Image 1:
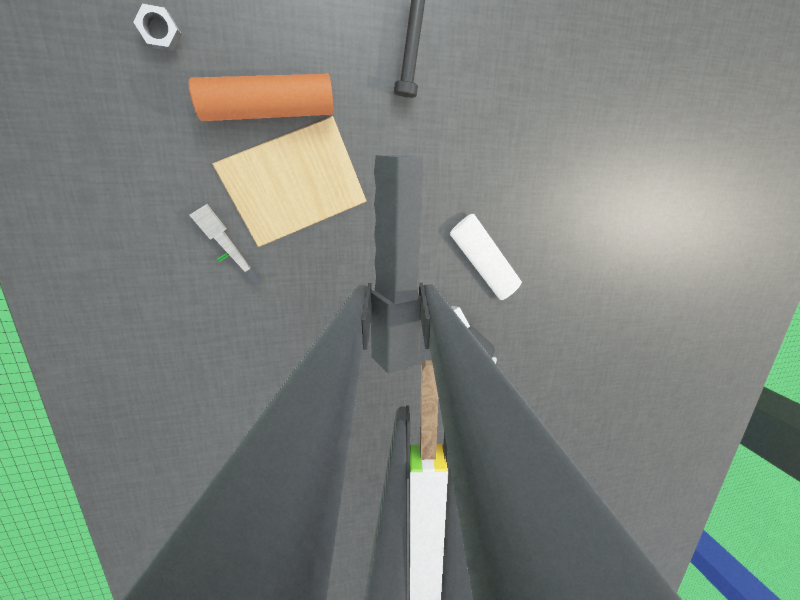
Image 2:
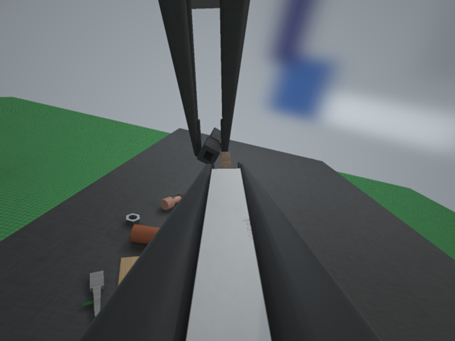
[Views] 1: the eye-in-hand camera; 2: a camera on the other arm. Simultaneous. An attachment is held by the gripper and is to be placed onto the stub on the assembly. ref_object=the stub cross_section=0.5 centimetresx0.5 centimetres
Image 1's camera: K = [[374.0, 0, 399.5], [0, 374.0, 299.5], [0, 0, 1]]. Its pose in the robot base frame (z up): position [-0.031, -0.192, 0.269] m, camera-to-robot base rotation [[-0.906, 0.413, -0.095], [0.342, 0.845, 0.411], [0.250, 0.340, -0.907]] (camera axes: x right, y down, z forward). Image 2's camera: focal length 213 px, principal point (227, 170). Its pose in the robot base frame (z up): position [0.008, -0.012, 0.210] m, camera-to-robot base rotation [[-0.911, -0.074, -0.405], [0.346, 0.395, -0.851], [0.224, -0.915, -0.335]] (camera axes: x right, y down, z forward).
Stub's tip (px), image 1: (430, 362)
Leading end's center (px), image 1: (394, 360)
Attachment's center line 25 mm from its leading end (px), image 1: (396, 283)
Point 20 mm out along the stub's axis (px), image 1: (431, 301)
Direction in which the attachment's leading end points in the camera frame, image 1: [-0.02, 0.92, 0.39]
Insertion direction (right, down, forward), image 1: [0.01, 0.92, 0.38]
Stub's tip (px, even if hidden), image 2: (225, 155)
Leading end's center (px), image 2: (208, 156)
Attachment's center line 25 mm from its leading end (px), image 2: (211, 145)
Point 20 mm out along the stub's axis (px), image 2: (225, 146)
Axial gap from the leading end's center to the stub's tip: 0.6 mm
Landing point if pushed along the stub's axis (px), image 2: (208, 156)
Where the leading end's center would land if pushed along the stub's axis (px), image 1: (394, 362)

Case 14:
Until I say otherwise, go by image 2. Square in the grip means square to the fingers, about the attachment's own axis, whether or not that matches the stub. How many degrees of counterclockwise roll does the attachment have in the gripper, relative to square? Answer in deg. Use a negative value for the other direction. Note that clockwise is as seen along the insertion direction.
30

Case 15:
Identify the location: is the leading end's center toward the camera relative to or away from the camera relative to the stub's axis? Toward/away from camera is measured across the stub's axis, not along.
Away

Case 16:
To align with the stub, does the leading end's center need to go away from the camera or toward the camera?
Toward

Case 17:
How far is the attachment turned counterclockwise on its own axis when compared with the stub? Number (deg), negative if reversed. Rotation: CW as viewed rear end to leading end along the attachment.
30

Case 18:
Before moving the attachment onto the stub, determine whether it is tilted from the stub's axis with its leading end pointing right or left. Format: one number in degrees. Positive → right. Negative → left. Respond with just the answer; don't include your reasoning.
-2

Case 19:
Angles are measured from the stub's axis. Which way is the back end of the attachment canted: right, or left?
It's canted right.

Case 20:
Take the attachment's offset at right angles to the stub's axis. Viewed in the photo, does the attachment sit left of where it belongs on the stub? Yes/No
Yes
